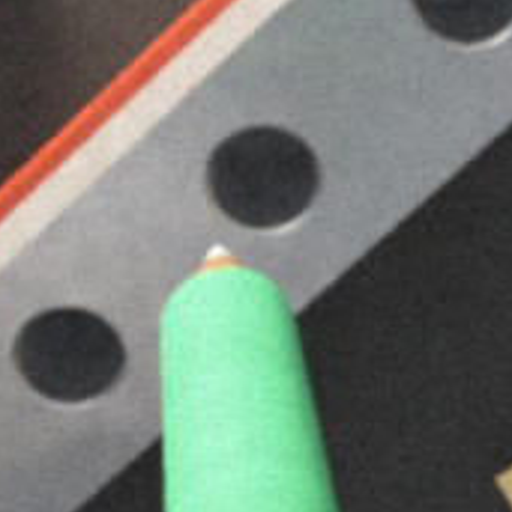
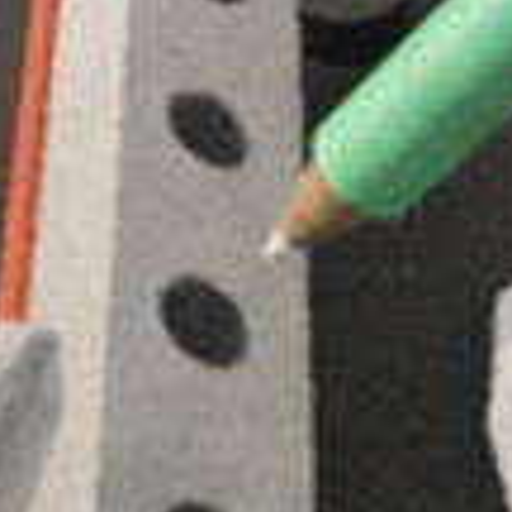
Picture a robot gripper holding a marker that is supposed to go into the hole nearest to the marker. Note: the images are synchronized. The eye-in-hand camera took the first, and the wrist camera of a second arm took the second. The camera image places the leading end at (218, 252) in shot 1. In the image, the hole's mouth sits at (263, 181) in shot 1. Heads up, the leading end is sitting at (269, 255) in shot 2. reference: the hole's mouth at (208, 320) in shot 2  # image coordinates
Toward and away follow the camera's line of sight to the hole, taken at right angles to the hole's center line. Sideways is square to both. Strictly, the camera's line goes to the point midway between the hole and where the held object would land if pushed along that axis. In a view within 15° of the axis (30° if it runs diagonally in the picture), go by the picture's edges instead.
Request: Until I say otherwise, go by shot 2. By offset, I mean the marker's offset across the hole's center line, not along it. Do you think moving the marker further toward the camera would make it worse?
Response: Yes
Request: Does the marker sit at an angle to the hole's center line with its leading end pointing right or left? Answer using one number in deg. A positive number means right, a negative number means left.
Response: -3
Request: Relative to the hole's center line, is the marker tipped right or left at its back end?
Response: right
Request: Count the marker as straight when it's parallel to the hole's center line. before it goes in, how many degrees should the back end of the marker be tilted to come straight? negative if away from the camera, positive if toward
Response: +4°
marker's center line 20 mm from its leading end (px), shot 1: (228, 333)
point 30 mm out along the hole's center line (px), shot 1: (263, 271)
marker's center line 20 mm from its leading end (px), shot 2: (366, 165)
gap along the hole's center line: 2.20 cm
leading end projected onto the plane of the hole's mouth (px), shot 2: (189, 340)
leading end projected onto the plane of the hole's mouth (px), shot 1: (223, 188)
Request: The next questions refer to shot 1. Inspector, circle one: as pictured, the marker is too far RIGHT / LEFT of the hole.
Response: Left
